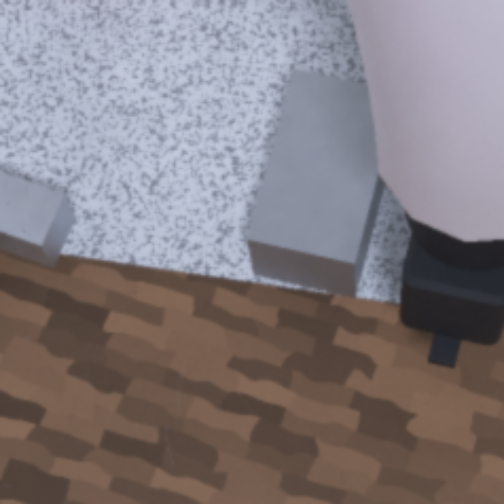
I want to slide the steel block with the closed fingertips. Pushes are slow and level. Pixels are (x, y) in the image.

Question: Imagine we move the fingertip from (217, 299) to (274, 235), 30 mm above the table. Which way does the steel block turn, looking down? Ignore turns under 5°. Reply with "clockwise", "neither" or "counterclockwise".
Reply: neither
